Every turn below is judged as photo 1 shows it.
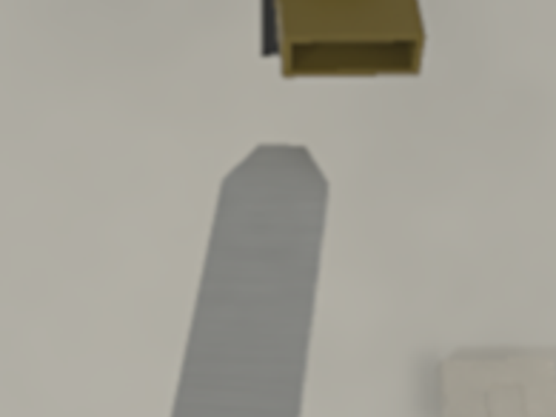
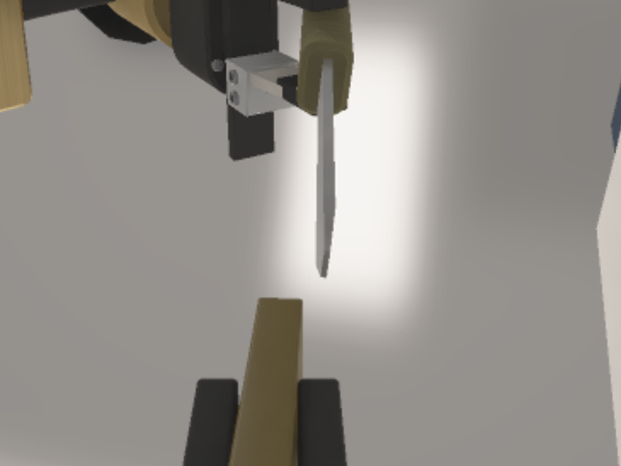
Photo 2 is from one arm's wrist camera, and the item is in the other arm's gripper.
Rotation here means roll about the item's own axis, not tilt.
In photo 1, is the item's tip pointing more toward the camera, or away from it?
away
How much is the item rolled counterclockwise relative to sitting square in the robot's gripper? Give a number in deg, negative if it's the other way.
+7
